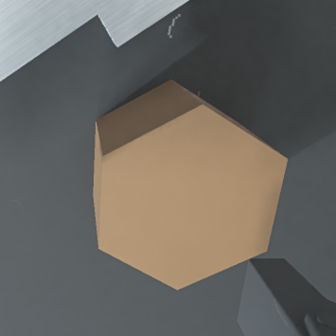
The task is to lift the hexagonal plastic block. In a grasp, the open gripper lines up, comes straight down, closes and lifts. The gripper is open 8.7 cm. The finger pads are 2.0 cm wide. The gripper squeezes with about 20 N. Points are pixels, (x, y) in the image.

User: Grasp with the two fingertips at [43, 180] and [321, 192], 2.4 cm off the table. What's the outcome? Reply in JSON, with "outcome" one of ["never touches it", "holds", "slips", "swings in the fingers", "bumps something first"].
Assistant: {"outcome": "holds"}
